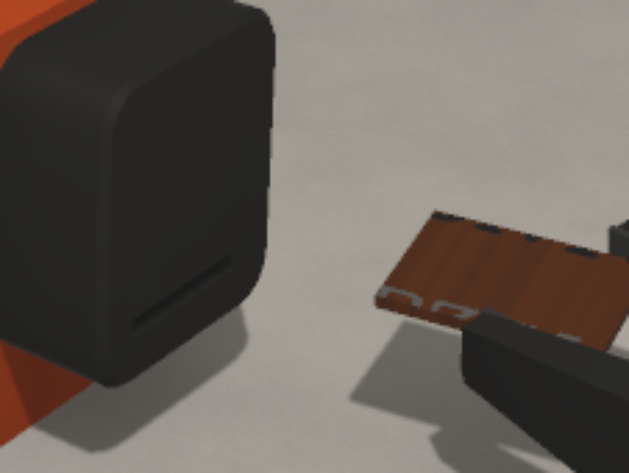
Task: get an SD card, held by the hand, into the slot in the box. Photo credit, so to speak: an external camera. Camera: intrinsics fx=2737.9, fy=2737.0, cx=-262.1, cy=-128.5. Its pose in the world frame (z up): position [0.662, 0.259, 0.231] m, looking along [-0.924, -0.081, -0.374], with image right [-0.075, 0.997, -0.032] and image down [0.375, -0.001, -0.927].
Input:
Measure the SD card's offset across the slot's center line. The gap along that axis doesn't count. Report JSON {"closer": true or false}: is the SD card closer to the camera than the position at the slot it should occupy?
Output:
{"closer": false}
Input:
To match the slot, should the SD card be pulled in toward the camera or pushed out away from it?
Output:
Pulled in
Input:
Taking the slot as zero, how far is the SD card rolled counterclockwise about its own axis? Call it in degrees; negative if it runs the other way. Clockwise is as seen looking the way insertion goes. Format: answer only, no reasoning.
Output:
5
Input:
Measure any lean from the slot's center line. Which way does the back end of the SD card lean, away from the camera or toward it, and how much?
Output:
Away from the camera, 9 degrees.
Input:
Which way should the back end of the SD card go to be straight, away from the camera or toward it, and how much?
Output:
Toward the camera, 9 degrees.
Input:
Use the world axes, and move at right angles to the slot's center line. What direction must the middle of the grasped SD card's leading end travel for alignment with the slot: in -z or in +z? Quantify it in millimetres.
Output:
2 mm -z
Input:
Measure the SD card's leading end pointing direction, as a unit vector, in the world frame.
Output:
[-0.48, -0.88, 0.00]
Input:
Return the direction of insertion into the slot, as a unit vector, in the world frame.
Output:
[-0.63, -0.78, 0.00]
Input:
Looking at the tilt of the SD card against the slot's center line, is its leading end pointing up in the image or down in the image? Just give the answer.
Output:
Down
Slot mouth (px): (183, 293)
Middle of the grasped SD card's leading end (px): (404, 257)
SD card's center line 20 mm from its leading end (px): (540, 293)
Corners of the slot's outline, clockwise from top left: (133, 319), (232, 252), (231, 268), (133, 336)
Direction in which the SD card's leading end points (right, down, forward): [-0.84, -0.18, 0.51]
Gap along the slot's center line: 20 mm
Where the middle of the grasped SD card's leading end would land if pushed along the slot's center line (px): (287, 214)
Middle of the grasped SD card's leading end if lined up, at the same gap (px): (303, 341)
